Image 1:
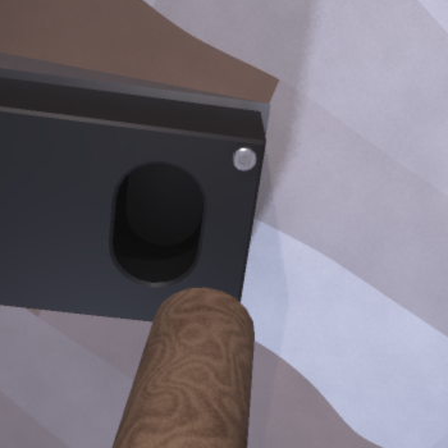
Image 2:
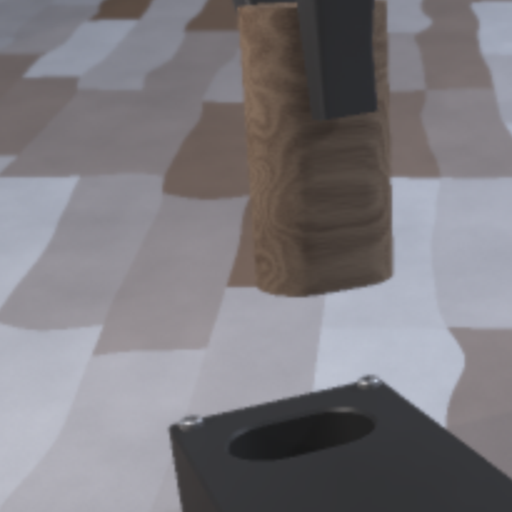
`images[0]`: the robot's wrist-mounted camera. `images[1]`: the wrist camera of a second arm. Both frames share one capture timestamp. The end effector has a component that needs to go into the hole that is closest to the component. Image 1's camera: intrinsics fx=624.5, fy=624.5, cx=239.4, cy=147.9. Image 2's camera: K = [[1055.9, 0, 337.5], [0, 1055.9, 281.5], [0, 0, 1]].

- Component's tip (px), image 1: (202,353)
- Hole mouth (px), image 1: (157,226)
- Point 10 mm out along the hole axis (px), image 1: (153,241)
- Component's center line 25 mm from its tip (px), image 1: (188,430)
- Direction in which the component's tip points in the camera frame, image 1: [0.06, -0.34, 0.94]
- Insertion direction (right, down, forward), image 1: [-0.02, -0.30, 0.95]
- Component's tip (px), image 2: (325,278)
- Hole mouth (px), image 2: (301,432)
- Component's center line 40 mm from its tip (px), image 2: (318,129)
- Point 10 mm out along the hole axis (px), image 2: (296,395)
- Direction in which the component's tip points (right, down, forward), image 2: [0.04, 0.95, 0.30]
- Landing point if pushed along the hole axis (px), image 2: (339,399)
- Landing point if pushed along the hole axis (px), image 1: (207,282)
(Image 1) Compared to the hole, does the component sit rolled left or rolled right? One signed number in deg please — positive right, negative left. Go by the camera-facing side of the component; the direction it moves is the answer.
-5
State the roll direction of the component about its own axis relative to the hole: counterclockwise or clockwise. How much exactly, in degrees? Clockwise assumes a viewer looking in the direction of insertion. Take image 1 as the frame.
Counterclockwise, 5 degrees
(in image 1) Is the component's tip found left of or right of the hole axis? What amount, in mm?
Right, 17 mm
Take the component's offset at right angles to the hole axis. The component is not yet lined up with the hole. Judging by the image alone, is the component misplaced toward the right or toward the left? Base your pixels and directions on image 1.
Toward the right
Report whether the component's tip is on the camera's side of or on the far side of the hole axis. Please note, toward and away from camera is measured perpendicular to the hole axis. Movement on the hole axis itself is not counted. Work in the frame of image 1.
Far side
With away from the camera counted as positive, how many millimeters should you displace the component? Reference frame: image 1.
-16 mm
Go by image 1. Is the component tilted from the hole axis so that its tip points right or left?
Right
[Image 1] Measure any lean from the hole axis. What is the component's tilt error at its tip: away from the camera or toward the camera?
The tip is off by 3° toward the camera.
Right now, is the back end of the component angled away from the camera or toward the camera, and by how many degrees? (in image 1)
Away from the camera, 3 degrees
